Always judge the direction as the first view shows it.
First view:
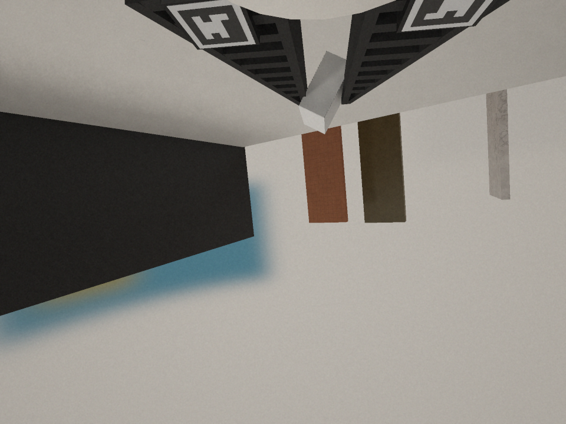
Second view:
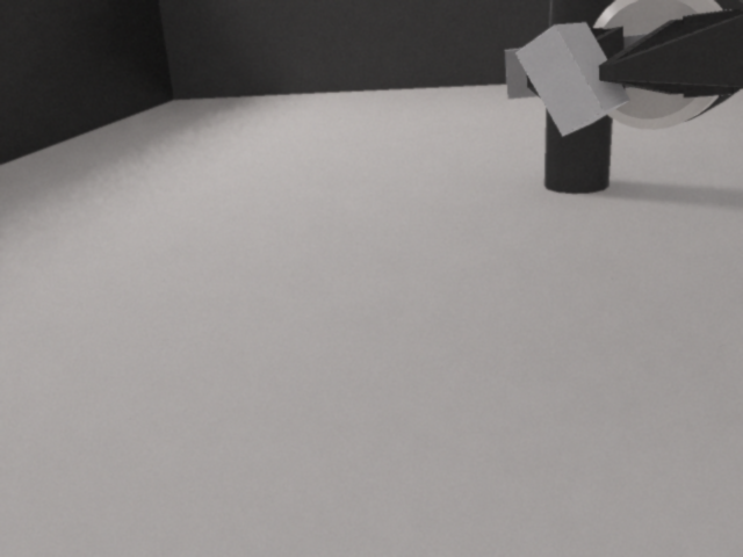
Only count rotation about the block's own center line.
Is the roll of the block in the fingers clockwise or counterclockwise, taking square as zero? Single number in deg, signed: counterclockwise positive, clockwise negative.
-27
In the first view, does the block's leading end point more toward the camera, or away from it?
Away
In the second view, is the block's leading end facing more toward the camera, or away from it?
Toward
